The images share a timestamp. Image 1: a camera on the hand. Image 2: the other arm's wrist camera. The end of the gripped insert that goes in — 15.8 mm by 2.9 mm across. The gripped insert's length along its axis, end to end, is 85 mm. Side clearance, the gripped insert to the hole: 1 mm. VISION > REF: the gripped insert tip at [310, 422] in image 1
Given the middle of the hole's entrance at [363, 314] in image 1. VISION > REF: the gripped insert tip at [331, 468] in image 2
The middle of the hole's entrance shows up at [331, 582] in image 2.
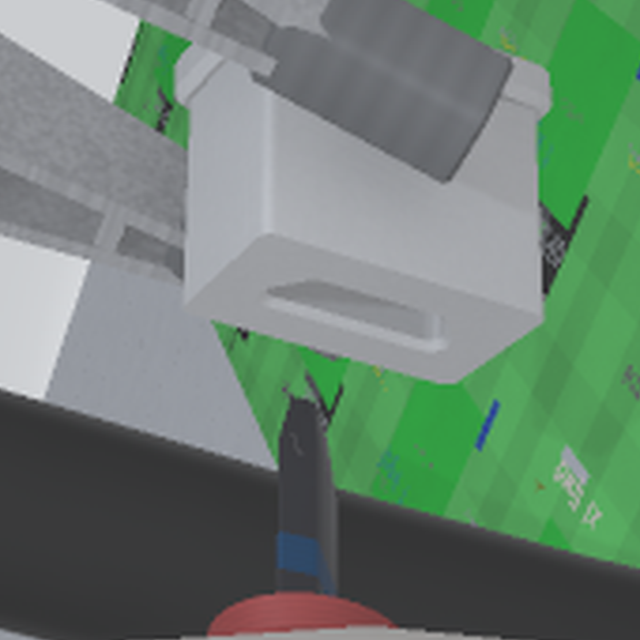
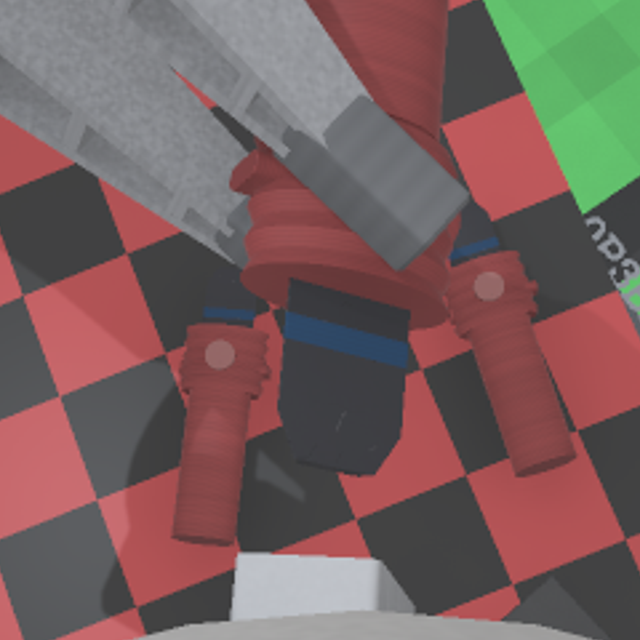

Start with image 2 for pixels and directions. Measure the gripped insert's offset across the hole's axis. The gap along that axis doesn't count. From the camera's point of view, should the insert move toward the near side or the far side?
Toward the far side.
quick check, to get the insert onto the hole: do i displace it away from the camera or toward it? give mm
away from the camera, 5.2 mm
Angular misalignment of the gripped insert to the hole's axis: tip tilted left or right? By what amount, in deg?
0°
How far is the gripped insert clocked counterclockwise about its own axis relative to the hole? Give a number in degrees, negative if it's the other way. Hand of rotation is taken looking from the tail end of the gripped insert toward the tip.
-51
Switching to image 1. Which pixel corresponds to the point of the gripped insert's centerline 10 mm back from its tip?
[310, 531]
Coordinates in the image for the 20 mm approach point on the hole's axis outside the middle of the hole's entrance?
[364, 525]
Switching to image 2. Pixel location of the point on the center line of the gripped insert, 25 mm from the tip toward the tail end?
[349, 260]
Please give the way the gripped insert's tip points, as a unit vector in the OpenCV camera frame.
[-0.09, 0.97, -0.23]
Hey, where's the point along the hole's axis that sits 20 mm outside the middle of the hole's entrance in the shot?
[346, 413]
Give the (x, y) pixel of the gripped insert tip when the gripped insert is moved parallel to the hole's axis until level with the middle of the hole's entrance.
[322, 572]
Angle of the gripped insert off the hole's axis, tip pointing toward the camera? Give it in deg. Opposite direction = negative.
0
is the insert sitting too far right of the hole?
no
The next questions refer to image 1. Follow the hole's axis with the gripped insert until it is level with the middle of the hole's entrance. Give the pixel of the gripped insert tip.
[311, 298]
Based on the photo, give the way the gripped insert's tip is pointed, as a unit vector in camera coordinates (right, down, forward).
[0.01, -0.91, 0.41]
